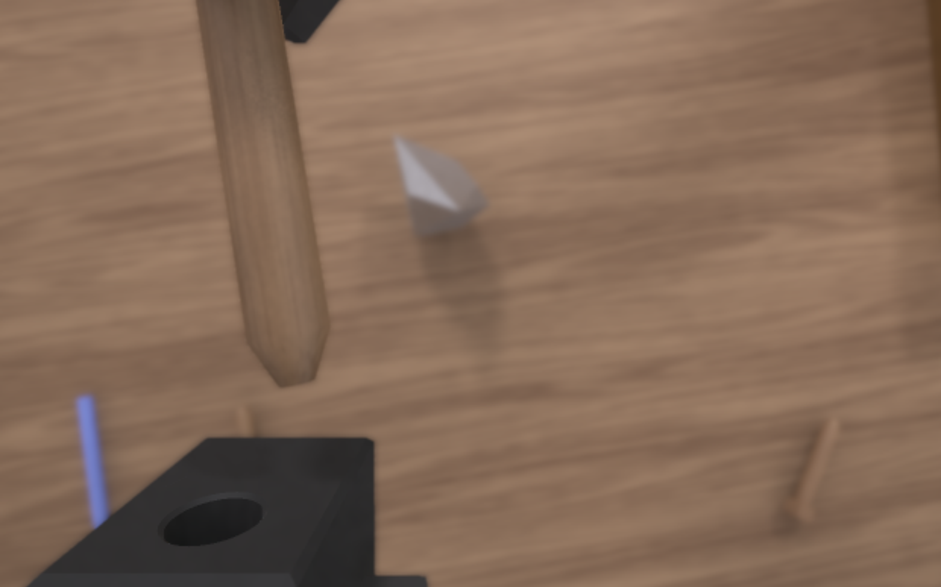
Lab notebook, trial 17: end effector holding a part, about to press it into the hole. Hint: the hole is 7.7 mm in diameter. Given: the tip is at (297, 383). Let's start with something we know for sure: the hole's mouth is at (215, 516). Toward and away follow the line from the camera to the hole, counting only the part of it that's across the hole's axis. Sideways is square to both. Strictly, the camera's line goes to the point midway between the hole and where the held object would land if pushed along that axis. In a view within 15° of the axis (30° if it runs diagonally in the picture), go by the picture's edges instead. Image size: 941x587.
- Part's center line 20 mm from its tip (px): (263, 164)
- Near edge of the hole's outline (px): (212, 541)
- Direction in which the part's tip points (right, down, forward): [0.19, 0.98, -0.09]
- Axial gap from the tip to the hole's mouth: 10.6 mm
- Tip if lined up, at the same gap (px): (212, 393)
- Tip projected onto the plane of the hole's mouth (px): (299, 500)
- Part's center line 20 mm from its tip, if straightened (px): (293, 156)
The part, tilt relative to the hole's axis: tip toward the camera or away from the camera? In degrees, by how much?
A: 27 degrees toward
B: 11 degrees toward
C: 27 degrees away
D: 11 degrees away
B
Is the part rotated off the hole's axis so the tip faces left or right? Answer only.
Right
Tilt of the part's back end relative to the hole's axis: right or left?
Left
